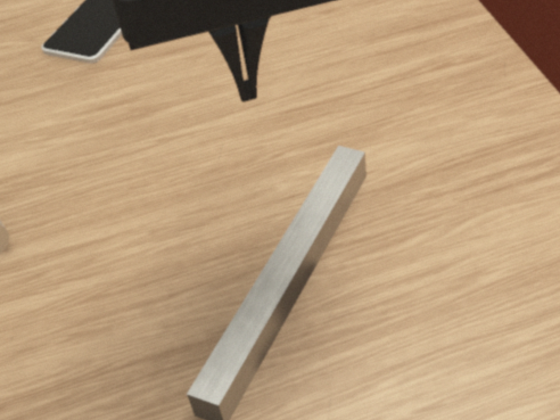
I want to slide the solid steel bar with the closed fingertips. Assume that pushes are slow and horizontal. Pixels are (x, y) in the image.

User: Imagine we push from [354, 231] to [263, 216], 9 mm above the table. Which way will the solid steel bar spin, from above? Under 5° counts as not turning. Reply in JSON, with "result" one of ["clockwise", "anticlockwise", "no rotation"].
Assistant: {"result": "anticlockwise"}
